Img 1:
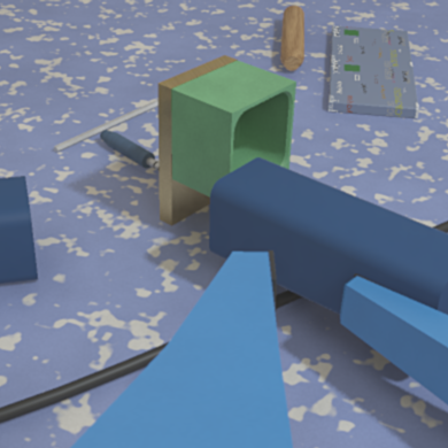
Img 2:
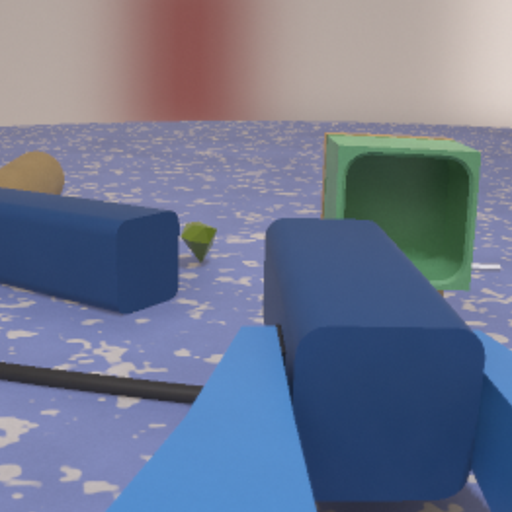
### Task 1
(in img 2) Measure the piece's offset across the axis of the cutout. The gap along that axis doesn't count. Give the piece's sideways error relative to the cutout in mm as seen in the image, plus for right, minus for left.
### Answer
-22.8 mm
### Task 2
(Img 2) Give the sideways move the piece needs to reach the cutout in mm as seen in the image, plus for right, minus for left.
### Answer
+22.8 mm
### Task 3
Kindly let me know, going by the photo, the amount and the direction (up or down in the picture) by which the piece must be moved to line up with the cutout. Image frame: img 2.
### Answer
Up, 14.5 mm
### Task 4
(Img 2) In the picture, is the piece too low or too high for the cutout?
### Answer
It's too low in the picture.
